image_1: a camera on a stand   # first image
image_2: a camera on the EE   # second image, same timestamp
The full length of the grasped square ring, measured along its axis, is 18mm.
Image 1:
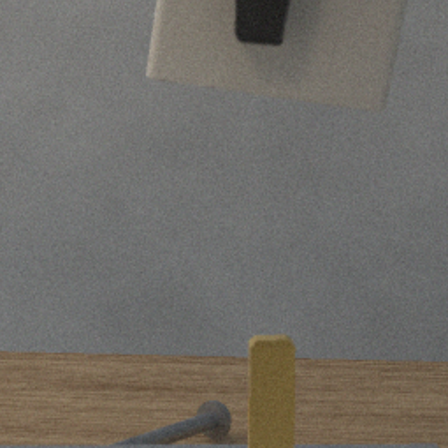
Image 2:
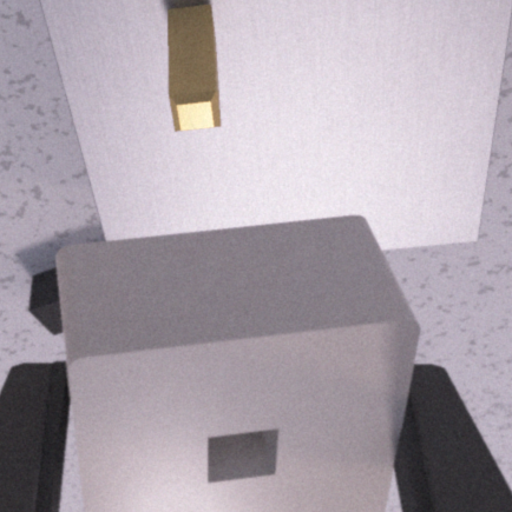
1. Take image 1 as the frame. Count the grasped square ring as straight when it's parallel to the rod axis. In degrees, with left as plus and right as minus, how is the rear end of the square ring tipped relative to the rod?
-9.3°
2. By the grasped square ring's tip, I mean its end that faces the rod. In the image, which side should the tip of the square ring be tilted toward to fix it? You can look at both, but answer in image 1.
Right
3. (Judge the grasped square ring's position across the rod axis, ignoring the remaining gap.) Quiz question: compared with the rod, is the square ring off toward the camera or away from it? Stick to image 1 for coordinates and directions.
Toward it
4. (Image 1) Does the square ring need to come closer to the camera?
No.
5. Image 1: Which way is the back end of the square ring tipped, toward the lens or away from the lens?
Toward the lens
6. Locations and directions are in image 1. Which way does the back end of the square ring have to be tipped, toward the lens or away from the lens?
Away from the lens
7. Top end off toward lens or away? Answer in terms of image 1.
toward
